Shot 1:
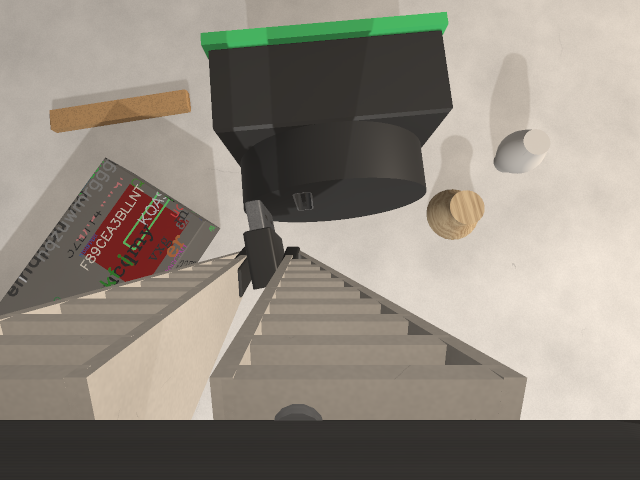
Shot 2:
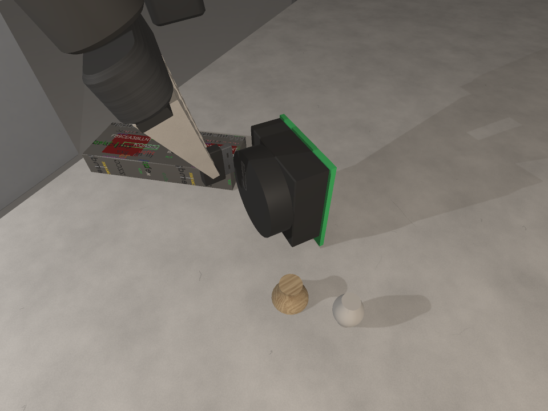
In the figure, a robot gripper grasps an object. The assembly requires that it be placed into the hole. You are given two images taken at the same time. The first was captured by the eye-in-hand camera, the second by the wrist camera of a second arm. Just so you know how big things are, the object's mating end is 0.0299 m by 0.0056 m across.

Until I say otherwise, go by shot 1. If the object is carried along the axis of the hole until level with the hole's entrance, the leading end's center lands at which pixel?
[259, 200]

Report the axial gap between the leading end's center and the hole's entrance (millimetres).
3.6

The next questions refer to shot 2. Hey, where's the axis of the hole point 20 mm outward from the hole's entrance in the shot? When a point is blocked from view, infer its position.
[222, 183]

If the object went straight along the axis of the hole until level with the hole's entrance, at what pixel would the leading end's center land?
[235, 156]

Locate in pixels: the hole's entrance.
[243, 176]

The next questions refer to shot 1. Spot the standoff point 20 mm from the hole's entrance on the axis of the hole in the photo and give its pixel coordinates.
[308, 249]

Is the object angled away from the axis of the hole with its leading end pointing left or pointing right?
left

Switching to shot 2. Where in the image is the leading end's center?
[231, 157]

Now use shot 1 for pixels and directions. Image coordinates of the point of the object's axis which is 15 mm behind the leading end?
[266, 246]

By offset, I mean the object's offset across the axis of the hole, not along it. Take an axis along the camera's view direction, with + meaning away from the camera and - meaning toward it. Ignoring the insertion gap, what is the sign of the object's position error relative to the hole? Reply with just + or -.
-

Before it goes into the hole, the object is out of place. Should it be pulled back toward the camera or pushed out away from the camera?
Pushed out

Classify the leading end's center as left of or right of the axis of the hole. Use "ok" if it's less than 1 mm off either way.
left

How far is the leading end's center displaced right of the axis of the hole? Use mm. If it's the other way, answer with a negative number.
-18.1

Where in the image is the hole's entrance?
[304, 202]

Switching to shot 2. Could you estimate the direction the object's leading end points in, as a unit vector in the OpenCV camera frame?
[0.84, -0.40, 0.37]

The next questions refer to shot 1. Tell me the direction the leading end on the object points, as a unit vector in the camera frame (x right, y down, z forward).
[-0.20, -0.97, 0.11]

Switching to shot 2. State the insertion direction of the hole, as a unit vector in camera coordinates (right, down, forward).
[0.89, -0.33, 0.30]

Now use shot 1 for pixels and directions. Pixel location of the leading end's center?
[259, 209]
